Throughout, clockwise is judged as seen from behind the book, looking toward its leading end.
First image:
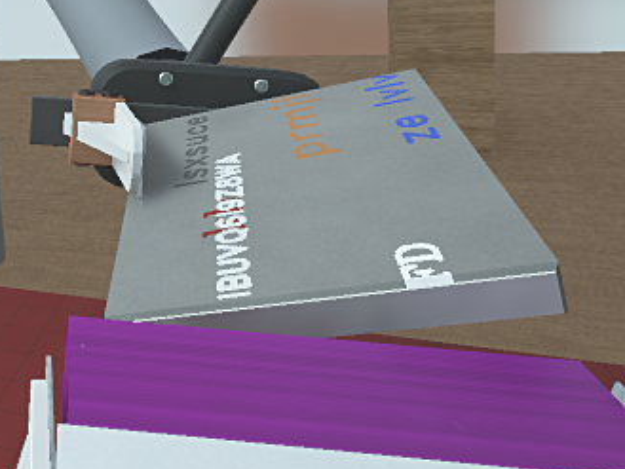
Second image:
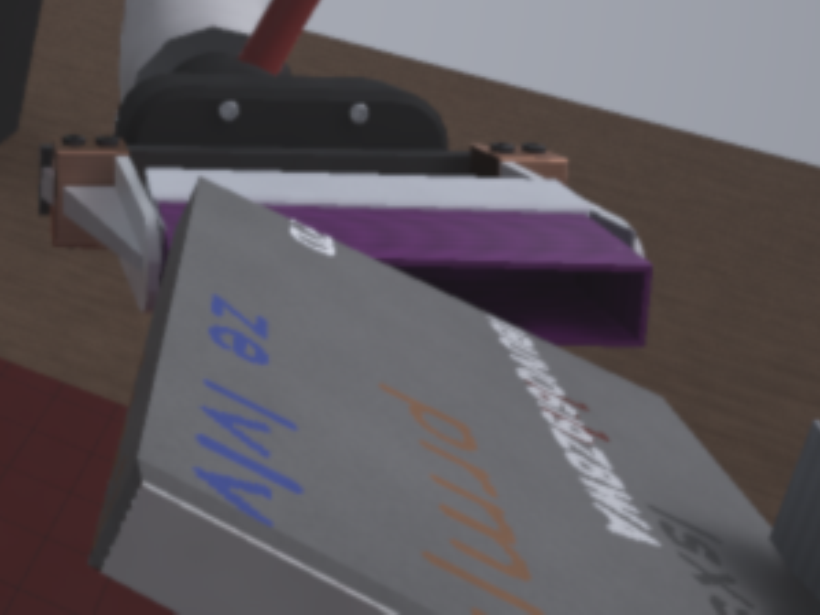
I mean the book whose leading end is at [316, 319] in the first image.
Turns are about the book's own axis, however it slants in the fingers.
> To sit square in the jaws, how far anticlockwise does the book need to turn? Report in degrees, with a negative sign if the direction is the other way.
+22

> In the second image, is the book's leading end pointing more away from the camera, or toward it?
away

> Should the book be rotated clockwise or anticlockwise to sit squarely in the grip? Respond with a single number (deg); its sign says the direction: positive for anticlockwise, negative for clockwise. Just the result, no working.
+22
